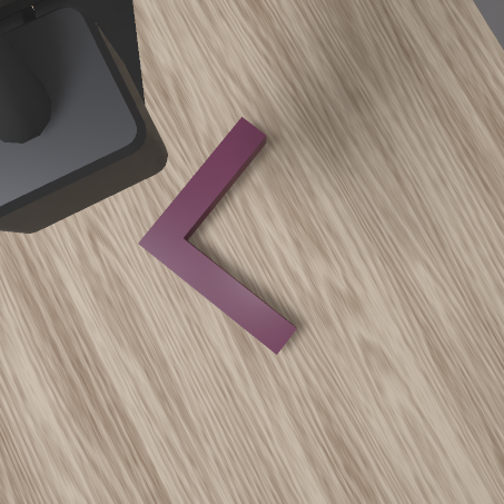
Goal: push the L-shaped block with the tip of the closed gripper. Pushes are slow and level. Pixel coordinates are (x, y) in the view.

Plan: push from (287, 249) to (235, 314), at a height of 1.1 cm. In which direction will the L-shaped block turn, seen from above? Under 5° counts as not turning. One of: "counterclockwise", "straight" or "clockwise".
clockwise
